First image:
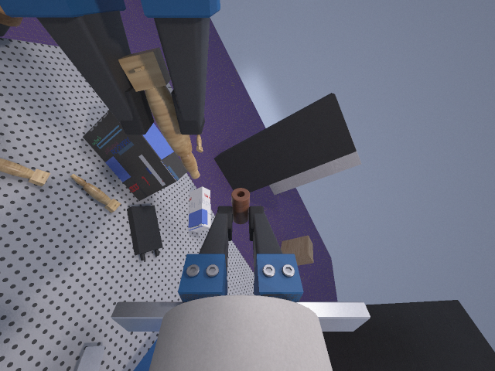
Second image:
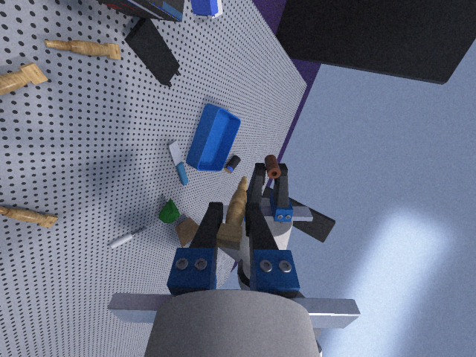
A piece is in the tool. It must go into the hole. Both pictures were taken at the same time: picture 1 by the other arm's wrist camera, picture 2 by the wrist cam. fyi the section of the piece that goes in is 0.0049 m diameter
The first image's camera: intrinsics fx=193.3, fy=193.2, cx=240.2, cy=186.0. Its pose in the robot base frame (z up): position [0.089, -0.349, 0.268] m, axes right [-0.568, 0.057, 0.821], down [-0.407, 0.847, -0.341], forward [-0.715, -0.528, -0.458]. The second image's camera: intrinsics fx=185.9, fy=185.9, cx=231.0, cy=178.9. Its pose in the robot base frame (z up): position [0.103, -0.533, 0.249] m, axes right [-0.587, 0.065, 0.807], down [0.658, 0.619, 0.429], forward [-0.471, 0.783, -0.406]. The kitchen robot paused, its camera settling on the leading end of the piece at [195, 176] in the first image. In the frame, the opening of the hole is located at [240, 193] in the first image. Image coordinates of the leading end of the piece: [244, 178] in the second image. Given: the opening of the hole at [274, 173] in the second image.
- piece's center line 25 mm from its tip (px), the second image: [239, 199]
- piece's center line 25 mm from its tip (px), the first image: [178, 139]
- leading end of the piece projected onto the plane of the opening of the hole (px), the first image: [198, 190]
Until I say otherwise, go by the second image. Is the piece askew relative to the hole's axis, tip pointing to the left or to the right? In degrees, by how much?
right, 10°
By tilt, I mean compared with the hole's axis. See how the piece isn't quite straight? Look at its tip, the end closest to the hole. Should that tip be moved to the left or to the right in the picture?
Left
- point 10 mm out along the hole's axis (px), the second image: [276, 180]
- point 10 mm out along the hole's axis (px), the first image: [240, 181]
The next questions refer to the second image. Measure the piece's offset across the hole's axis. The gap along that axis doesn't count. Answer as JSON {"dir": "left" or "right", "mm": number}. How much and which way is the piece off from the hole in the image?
{"dir": "left", "mm": 25}
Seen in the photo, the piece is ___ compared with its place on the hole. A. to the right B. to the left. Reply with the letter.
B
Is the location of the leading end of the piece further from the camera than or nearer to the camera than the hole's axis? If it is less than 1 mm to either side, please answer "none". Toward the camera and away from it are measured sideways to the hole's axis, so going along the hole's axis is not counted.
nearer
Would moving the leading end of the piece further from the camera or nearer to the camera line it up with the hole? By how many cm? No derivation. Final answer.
further, 0.9 cm
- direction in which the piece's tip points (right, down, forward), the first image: [0.18, 0.70, 0.69]
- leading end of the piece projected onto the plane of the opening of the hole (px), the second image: [244, 170]
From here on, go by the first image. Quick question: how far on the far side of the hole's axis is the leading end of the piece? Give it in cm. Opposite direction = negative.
+0.7
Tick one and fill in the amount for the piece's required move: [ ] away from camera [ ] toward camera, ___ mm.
Toward camera, 7 mm
